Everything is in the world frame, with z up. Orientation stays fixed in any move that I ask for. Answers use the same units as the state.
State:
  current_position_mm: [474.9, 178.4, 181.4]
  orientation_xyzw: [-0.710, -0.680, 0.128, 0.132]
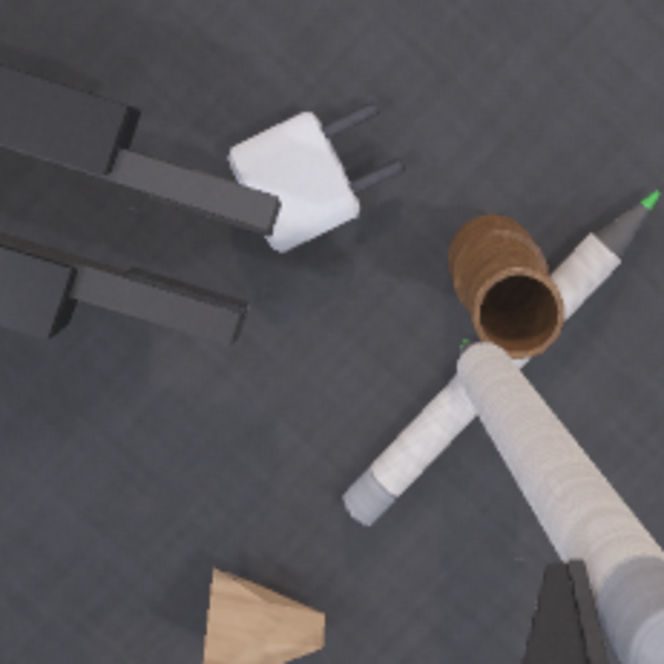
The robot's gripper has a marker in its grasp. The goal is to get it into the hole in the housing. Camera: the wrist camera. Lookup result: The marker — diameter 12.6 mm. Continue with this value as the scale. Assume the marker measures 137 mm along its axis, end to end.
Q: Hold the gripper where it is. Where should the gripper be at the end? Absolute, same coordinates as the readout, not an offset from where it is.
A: [474.9, 178.4, 181.4]

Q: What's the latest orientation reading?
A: [-0.710, -0.680, 0.128, 0.132]
